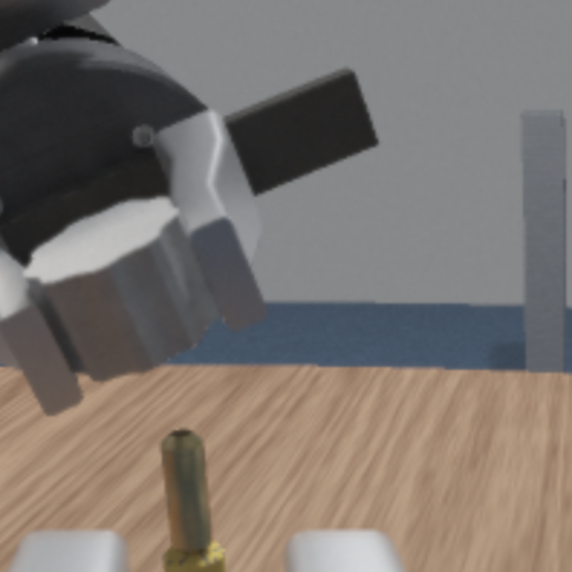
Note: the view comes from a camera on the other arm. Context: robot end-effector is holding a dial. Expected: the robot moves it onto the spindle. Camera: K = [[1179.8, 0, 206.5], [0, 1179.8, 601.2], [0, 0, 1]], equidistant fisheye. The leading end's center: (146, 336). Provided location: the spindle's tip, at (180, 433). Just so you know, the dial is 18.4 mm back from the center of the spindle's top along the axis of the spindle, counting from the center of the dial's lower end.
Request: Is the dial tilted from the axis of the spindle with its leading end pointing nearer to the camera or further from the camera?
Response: further

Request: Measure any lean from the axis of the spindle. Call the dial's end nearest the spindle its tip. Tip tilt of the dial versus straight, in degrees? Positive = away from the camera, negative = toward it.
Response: +11°

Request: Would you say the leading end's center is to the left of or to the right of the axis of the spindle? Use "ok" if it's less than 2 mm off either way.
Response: left

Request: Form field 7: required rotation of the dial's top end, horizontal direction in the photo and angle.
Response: Right, 17°

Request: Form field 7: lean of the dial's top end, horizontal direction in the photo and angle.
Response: Left, 17°
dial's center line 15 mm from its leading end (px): (110, 259)
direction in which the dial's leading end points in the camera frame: [0.36, 0.72, 0.59]
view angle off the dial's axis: 67°
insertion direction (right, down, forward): [0.09, 0.89, 0.45]
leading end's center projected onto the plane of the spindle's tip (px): (157, 439)
